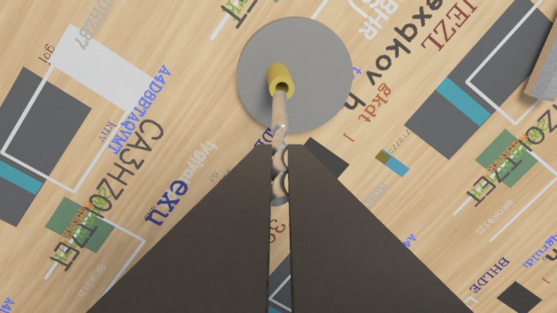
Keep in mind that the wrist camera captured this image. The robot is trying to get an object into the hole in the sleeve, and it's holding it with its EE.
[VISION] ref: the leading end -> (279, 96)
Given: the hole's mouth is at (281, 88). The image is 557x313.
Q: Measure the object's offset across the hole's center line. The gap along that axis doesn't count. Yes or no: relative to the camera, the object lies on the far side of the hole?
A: No
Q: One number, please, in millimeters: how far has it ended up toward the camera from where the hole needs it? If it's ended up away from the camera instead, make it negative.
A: +2.6 mm
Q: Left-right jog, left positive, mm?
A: -1.7 mm
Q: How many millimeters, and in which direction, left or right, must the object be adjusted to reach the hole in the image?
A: 1.7 mm, right
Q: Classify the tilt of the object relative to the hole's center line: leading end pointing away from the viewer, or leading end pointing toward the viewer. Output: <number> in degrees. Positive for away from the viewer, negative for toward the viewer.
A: -3
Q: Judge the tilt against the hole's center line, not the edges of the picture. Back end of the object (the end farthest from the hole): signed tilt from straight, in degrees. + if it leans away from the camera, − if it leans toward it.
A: 3°
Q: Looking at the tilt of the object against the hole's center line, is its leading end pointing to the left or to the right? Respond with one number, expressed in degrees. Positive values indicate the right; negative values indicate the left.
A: 6
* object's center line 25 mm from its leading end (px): (279, 123)
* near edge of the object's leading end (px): (278, 91)
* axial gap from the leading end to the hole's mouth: 18.6 mm
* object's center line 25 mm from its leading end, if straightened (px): (285, 118)
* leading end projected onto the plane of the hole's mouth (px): (276, 83)
